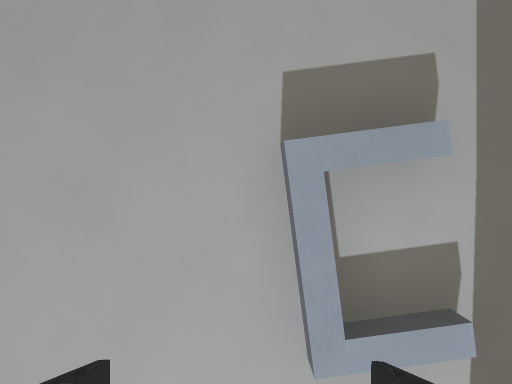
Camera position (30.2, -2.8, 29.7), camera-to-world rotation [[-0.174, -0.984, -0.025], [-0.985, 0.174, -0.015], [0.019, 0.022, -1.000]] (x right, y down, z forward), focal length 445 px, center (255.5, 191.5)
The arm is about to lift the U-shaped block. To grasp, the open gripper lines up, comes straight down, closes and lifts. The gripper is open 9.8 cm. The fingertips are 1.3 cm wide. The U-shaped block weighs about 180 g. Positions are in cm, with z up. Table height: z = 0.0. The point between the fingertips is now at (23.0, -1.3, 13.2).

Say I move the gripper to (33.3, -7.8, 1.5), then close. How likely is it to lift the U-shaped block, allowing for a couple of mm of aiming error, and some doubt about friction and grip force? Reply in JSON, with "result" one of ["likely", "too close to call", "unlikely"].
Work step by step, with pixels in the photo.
Open fingertips: (238, 119) and (392, 121)
Their height above the table: 1.5 cm
Way in: a finger hits the U-shaped block at (408, 128).
Answer: {"result": "unlikely"}
